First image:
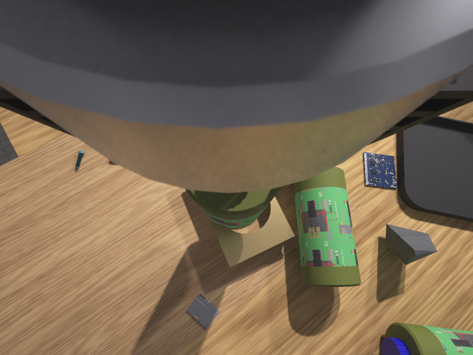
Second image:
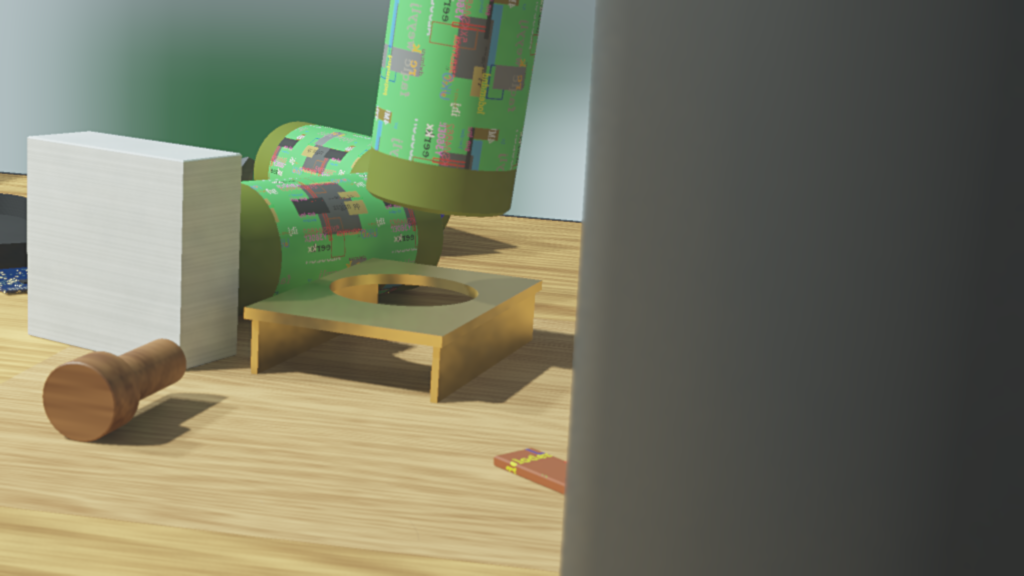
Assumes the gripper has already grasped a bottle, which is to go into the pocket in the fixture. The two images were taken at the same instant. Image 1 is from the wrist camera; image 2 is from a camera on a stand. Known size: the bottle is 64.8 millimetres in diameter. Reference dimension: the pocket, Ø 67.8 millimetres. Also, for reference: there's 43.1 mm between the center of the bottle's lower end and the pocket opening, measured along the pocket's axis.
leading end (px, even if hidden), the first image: (233, 200)
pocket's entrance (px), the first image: (244, 206)
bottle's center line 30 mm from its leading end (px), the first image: (233, 194)
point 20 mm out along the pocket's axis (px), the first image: (246, 203)
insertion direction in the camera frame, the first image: [-0.08, 0.31, 0.95]
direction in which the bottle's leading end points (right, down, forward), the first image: [0.00, 0.26, 0.97]
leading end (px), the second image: (437, 201)
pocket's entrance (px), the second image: (404, 289)
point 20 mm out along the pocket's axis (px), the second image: (406, 246)
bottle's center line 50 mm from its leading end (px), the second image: (454, 89)
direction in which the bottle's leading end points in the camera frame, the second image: [-0.15, 0.96, 0.22]
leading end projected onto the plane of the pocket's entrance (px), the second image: (432, 296)
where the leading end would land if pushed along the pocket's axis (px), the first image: (231, 207)
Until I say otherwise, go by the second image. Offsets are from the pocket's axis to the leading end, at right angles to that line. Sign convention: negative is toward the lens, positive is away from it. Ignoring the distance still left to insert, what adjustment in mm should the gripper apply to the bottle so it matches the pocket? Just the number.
11.1
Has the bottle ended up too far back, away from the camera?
No
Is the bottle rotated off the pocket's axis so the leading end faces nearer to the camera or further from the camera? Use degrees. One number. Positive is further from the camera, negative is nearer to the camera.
1
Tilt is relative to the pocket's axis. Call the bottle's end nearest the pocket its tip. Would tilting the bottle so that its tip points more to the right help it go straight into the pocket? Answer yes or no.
yes
